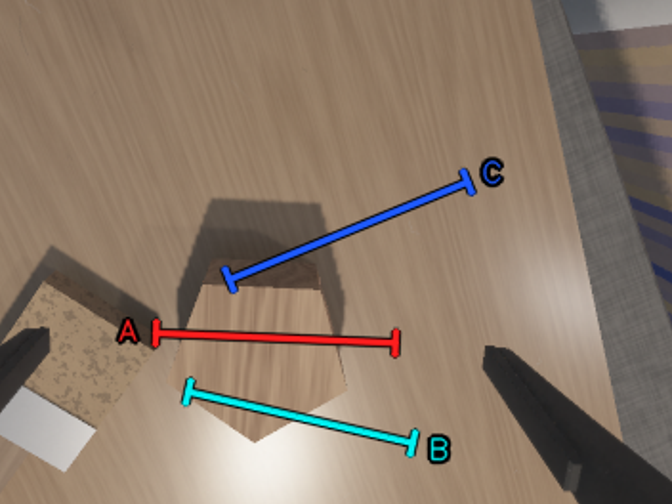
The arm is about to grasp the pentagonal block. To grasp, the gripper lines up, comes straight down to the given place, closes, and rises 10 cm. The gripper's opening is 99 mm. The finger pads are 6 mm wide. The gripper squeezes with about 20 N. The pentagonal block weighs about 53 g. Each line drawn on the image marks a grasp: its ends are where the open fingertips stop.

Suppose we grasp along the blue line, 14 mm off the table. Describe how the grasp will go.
A finger hits the pentagonal block on the way in.
